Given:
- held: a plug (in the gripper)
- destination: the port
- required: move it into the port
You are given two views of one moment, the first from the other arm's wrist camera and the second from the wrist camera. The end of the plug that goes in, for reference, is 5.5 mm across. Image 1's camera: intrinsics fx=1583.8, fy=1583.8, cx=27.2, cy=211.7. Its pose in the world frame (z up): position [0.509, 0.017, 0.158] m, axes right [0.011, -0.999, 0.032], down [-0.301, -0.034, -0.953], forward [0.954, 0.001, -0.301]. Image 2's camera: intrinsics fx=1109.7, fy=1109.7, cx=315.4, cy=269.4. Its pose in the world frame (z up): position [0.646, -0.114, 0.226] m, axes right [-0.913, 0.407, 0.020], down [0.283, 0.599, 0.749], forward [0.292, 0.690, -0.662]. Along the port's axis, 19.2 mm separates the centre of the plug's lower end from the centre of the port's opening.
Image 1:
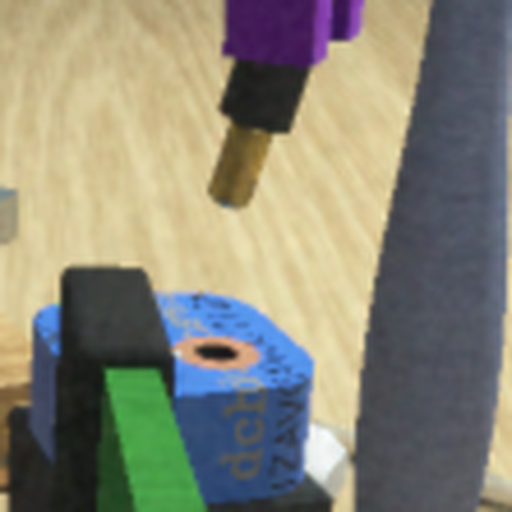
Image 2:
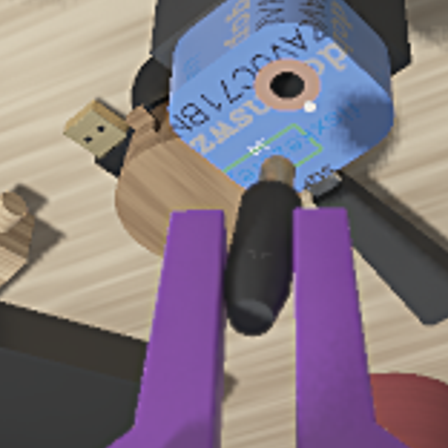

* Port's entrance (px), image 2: (287, 85)
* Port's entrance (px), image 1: (216, 352)

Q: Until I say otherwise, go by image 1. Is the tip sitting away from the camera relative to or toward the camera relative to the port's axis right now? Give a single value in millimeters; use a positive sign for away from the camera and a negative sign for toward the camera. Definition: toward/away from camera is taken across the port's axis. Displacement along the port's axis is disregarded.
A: 1.5

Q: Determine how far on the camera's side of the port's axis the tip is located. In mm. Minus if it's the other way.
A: -1.5
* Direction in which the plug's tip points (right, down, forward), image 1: [-0.26, 0.92, 0.30]
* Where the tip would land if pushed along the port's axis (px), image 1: (216, 348)
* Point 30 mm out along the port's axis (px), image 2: (287, 215)
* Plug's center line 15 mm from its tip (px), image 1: (264, 89)
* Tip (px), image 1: (226, 203)
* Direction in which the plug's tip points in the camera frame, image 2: [0.07, -0.59, 0.81]
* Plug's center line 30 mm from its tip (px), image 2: (257, 283)
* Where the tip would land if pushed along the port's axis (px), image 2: (278, 88)

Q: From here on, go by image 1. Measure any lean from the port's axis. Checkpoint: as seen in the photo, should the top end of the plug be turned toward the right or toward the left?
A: left
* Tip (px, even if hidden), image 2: (278, 167)
